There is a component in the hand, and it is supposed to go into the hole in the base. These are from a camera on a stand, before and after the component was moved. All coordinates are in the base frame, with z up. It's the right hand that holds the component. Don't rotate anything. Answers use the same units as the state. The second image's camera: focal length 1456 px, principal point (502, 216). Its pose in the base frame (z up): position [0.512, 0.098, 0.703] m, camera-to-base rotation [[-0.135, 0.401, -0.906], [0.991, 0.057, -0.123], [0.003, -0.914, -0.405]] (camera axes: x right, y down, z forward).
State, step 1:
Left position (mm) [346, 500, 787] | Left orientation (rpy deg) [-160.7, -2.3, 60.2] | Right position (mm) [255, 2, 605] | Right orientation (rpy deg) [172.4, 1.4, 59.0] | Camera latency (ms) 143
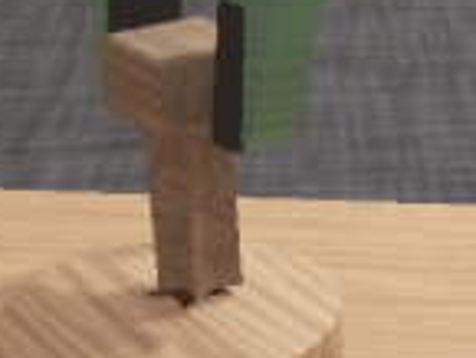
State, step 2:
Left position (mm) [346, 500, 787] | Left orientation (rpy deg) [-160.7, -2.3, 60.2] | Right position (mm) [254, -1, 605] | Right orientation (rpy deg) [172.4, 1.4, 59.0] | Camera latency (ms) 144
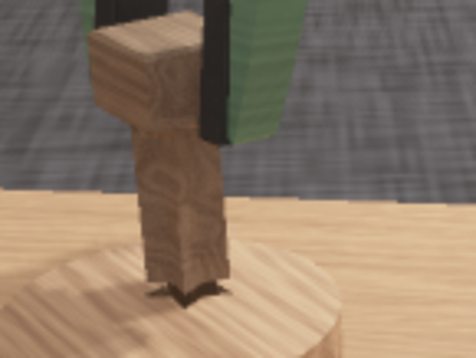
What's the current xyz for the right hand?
[254, -1, 605]
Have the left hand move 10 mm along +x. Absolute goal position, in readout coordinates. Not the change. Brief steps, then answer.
Now at [346, 500, 787]
Move by [10, 0, 0]
x: 346 + 10 = 356
y: 500 + 0 = 500
z: 787 + 0 = 787
Final answer: [356, 500, 787]
